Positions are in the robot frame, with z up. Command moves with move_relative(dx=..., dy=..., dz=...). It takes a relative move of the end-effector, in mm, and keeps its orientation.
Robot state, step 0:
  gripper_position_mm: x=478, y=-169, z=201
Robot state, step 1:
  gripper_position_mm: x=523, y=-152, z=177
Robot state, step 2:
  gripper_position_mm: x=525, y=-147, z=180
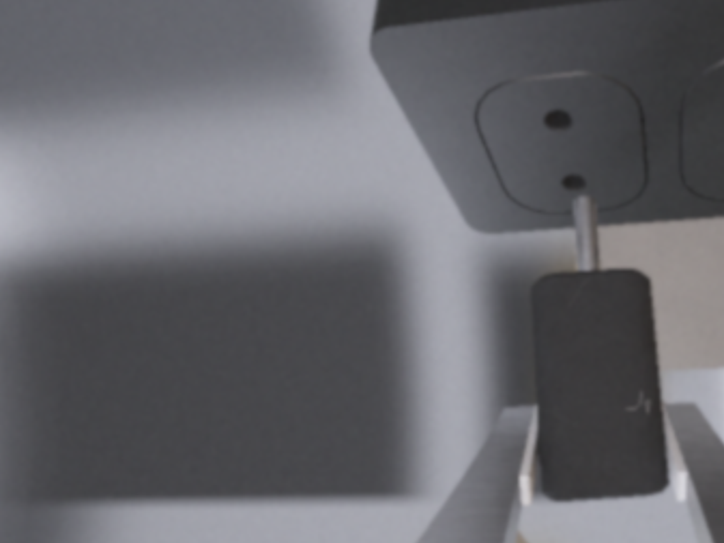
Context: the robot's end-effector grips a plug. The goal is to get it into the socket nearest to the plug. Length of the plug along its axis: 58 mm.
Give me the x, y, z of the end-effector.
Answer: x=525, y=-147, z=180
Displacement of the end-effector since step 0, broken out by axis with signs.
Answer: x=47, y=22, z=-21
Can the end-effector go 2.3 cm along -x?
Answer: move_relative(dx=-23, dy=0, dz=0)
